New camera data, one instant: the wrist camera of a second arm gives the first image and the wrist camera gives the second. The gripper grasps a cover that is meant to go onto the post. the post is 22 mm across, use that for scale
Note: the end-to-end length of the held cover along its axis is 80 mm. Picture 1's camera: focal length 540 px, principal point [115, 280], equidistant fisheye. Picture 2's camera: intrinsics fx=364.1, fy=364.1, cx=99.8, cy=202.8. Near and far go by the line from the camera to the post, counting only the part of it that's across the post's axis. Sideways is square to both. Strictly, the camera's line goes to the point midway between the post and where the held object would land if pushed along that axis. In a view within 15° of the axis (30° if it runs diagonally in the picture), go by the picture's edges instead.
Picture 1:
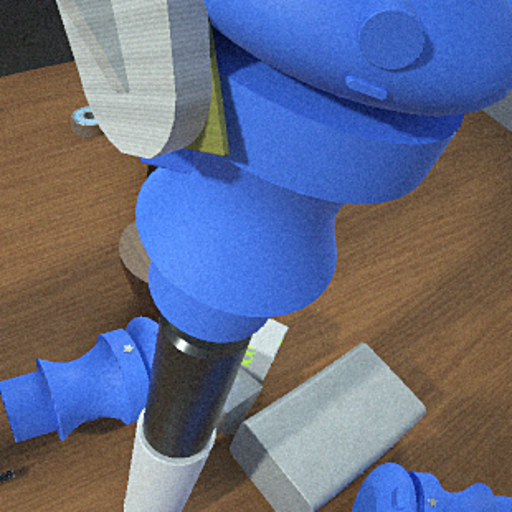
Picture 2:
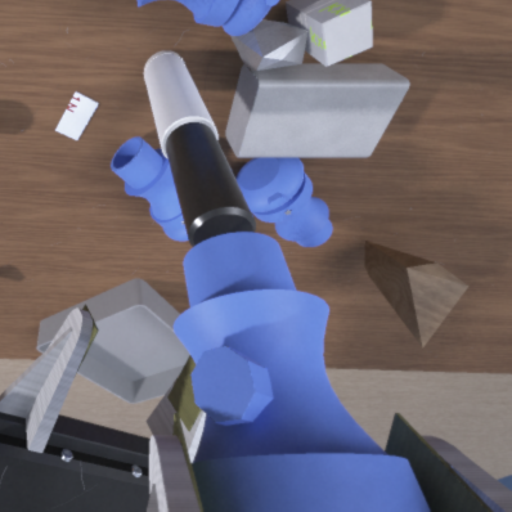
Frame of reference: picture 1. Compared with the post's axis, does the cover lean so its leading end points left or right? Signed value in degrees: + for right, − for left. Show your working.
Leading end at [212, 284]
50 mm back along its center line: [297, 96]
If it were straight, that would be at [261, 68]
The difference has a component of 39.6 px right
At about 6.65 px/mm, that's 39.6 / 6.65 = 6.0 mm
Its tail end leans asin(6.0 / 50) = 7° that way, so its leading end points left
=> -7
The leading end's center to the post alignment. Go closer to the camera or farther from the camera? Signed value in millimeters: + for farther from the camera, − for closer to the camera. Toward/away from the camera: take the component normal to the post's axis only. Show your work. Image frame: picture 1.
Picture 1: leading end at [212, 284], post at [208, 315]
Picture 2: leading end at [230, 258], post at [222, 235]
Let g be the gap along the axis, d the offset away from picture 1's camera, and s the offset to the right in picture 1
s ≈ -0.9 mm
In picture 1 it looks 6.7 mm out along the axis: 0.64 g + 0.77 d = 6.7
In picture 2 it looks 7.2 mm out along the axis: 0.75 g - 0.18 d + 0.64 s = 7.2
Solving: g = 10.4 mm, d = 0.1 mm
=> -0.1
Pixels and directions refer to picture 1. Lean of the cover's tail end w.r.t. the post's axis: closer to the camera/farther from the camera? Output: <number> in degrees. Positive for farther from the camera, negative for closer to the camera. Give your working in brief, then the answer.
If it were straight, the cover would be seen about 43° from end-on
It's seen about 37° from end-on
Its tail end leans 43 - 37 = 6° closer to the camera, so its leading end points farther from the camera
=> -6
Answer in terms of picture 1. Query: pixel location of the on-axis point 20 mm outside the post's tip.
[224, 253]
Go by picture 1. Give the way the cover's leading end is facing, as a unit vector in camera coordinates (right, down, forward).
[-0.11, 0.55, 0.83]
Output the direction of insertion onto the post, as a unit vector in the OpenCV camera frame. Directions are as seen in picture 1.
[-0.03, 0.66, 0.75]
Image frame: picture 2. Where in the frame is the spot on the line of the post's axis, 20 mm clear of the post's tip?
[240, 286]
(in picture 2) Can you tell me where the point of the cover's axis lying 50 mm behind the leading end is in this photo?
[283, 460]
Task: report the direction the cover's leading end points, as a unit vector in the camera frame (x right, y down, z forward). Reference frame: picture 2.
[0.00, -0.76, 0.65]
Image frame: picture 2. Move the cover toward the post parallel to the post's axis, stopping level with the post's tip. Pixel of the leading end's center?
[221, 234]
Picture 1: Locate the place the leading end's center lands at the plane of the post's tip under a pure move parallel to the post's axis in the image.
[205, 314]
